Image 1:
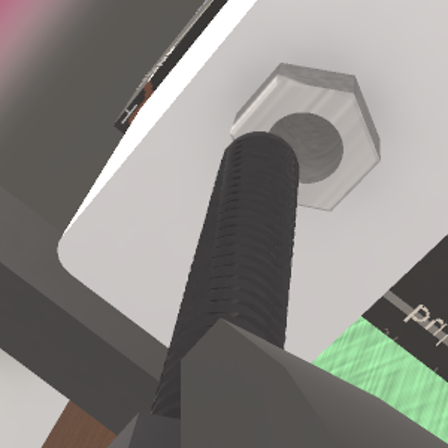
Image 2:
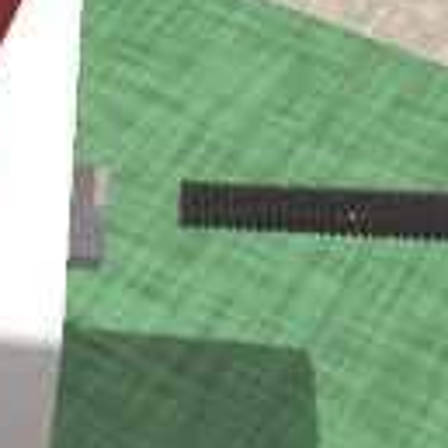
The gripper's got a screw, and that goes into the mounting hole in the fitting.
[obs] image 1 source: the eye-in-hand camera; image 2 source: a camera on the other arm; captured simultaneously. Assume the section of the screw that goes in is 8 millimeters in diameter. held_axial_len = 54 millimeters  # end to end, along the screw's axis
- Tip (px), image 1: (260, 165)
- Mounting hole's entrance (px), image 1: (304, 148)
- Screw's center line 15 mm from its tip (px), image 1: (247, 235)
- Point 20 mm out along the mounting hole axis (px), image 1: (289, 237)
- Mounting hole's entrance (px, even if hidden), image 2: (104, 219)
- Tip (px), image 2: (181, 203)
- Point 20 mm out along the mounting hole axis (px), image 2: (234, 230)
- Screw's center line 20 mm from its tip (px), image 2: (313, 210)
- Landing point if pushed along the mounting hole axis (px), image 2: (107, 197)
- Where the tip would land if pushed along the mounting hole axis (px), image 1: (271, 122)
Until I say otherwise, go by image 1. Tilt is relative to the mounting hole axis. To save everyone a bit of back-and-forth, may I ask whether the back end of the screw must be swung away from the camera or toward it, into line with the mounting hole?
Away
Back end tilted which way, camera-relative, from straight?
Toward the camera.
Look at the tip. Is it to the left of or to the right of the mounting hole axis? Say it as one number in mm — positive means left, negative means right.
4.1
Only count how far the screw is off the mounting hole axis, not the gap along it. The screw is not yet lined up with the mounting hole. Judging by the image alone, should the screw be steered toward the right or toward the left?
Toward the right
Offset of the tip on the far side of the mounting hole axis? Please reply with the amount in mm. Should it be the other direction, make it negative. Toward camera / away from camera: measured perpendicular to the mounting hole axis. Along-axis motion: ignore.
-2.3
